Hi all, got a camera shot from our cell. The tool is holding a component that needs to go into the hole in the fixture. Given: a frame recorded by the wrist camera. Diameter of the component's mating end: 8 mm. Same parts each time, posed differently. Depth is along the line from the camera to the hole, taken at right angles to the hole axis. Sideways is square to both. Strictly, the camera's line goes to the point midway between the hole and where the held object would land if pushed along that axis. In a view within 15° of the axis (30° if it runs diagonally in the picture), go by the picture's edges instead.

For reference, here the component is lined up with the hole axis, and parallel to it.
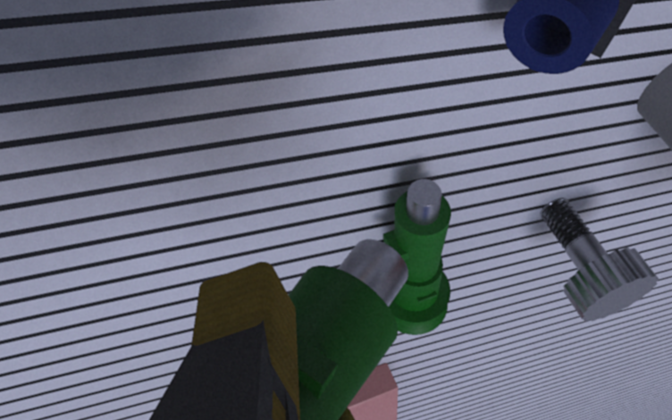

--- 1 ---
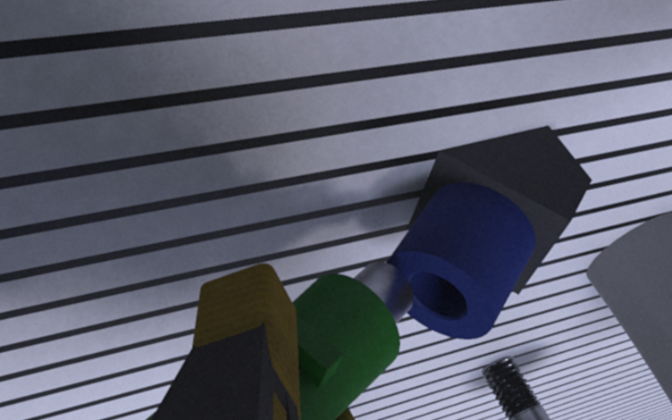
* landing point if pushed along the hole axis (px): (399, 271)
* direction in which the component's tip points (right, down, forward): [0.65, -0.39, 0.66]

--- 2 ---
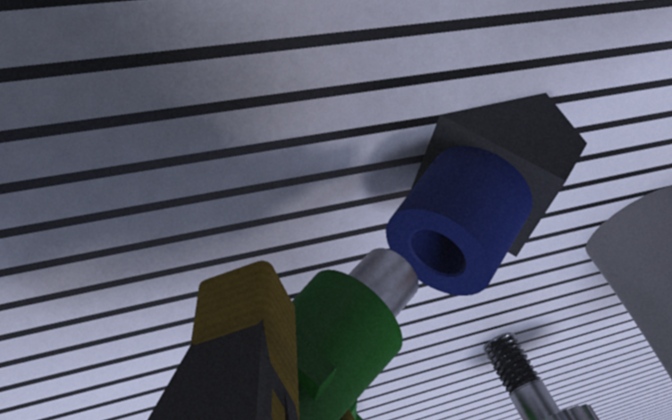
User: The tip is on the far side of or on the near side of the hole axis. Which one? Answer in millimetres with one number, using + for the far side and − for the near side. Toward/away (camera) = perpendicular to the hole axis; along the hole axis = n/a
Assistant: -3.0
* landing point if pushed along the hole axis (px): (423, 229)
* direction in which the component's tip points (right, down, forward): [0.65, -0.53, 0.54]

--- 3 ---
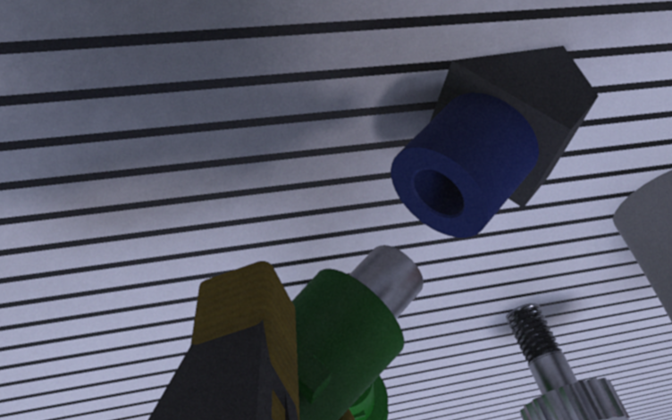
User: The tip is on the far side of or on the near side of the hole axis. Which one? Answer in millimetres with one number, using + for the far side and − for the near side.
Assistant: -2.6
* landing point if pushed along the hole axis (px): (460, 198)
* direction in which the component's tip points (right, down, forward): [0.68, -0.56, 0.48]

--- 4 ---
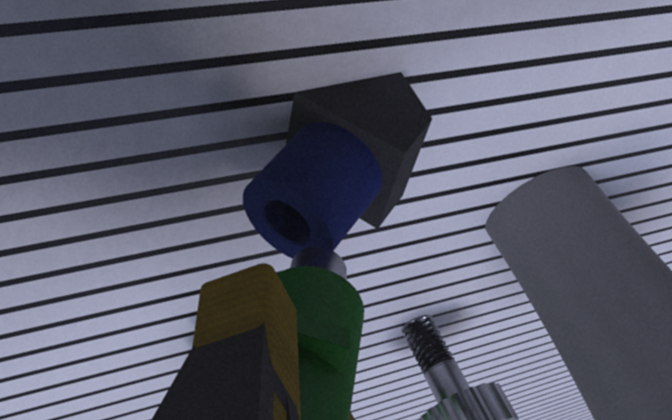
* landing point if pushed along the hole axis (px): (332, 250)
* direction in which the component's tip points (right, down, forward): [0.18, -0.48, 0.86]

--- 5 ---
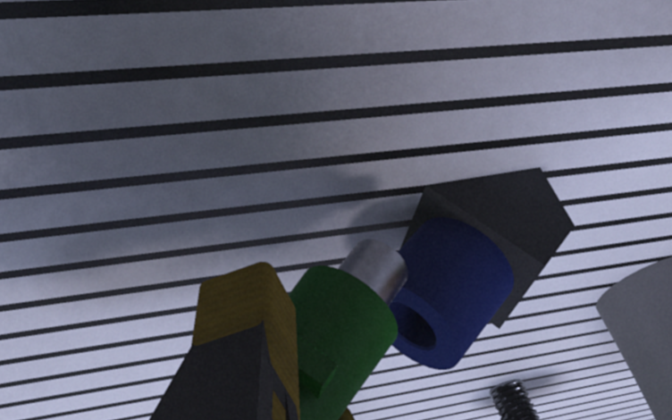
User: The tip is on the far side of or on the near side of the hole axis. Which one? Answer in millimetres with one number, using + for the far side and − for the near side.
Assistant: -9.3
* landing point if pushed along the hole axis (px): (384, 258)
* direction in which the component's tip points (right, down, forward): [0.58, -0.59, 0.56]

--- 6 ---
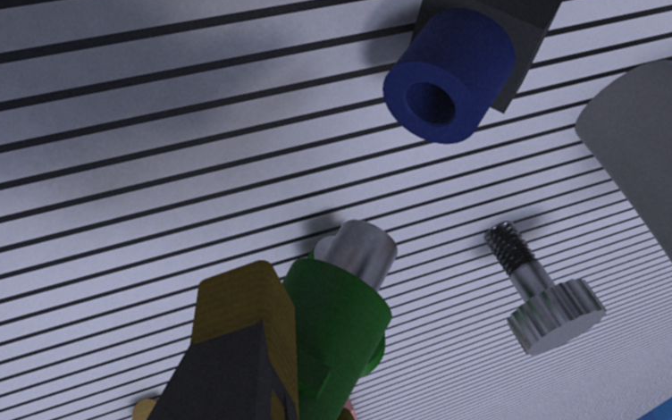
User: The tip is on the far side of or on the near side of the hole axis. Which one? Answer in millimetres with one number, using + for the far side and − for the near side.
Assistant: -3.5
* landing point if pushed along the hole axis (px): (459, 104)
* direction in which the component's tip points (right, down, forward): [0.50, -0.73, 0.47]

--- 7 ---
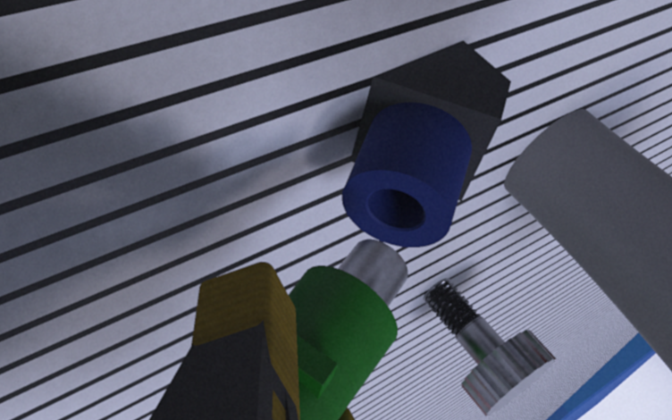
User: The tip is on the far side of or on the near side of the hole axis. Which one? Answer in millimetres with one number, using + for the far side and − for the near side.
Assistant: -1.9
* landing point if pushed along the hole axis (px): (402, 204)
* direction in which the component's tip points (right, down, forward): [0.58, -0.59, 0.56]
